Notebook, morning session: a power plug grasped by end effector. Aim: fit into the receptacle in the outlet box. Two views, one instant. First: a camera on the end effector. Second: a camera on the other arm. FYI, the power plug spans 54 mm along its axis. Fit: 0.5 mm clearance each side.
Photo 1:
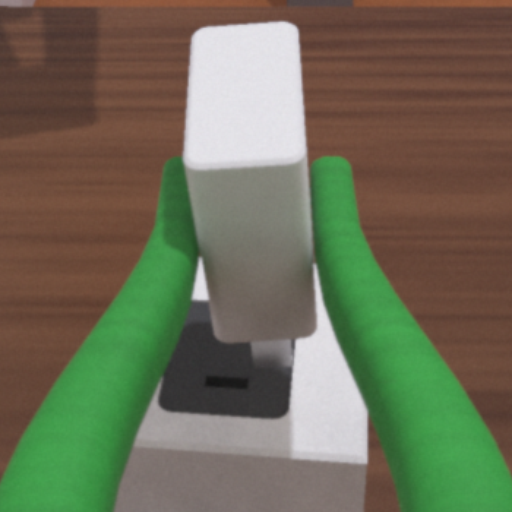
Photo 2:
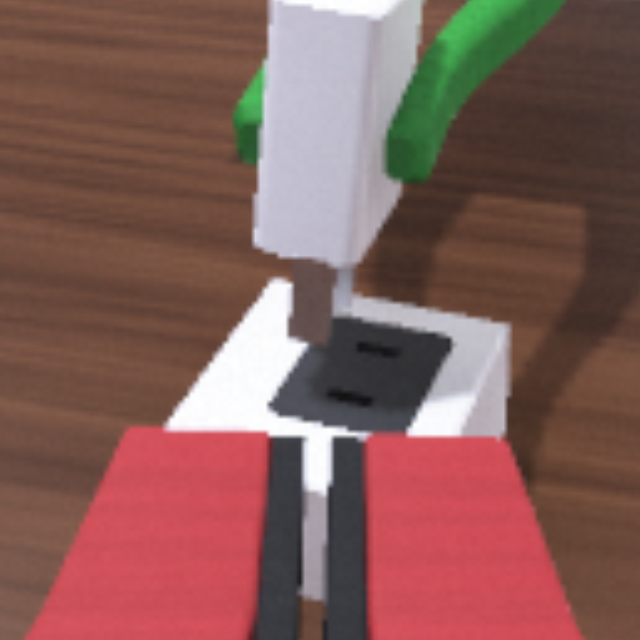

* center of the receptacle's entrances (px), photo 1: [231, 355]
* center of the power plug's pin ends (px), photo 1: [272, 333]
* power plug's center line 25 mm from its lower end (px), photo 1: [261, 232]
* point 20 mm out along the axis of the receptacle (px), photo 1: [228, 266]
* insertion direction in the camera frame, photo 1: [0.01, 0.85, 0.52]
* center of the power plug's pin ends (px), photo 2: [319, 324]
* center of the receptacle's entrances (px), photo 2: [363, 373]
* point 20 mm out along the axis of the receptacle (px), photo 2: [361, 264]
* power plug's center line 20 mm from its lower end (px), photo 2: [331, 204]
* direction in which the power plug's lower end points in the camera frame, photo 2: [-0.12, 0.89, 0.44]
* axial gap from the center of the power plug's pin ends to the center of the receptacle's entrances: 6.9 mm
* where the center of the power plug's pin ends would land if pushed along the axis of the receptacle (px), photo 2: [321, 360]
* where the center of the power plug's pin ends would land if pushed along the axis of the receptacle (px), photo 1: [272, 362]

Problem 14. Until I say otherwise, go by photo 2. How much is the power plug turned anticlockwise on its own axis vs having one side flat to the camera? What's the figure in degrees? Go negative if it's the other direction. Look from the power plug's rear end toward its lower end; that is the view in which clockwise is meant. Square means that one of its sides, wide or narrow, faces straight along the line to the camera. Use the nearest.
-13

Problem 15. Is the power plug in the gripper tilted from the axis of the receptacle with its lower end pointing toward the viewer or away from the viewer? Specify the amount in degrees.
8° toward

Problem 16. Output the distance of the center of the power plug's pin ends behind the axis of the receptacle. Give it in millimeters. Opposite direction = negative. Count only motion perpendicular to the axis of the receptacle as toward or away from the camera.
+3.7

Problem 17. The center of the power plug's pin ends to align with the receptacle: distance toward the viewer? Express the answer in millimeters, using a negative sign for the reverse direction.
+3.7

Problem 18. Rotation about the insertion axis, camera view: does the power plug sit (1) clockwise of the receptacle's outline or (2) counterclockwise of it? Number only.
2

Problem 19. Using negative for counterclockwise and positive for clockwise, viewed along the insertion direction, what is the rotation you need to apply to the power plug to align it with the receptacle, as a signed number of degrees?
+6°

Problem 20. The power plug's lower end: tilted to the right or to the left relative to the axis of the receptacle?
left

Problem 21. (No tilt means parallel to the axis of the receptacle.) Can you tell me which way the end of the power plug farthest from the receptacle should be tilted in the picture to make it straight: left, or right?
Left
